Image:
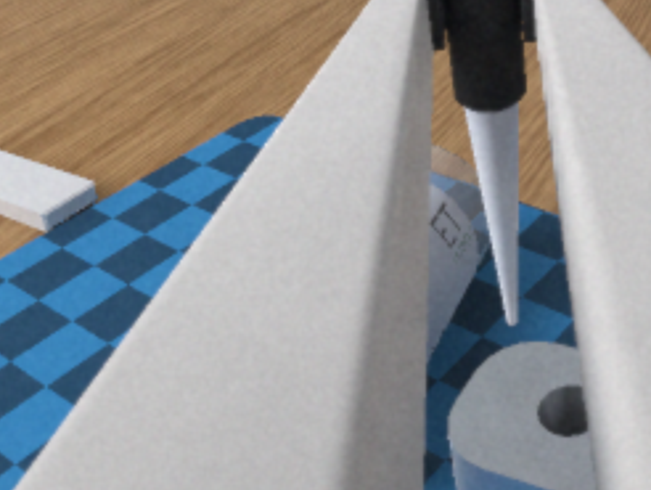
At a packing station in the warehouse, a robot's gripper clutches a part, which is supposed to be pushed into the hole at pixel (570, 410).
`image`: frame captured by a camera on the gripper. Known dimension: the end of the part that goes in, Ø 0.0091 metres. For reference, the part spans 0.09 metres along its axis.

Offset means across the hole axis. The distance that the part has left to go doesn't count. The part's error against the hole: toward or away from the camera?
Away

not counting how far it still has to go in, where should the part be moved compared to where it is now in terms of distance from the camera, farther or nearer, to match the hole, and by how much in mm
nearer, 16.5 mm

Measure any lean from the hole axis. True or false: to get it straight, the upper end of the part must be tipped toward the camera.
False
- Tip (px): (512, 321)
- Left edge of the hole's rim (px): (537, 414)
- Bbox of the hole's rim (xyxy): [537, 385, 602, 436]
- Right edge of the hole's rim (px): (602, 405)
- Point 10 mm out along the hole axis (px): (565, 363)
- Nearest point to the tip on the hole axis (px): (567, 383)
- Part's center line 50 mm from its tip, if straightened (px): (485, 77)
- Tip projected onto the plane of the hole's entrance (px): (515, 346)
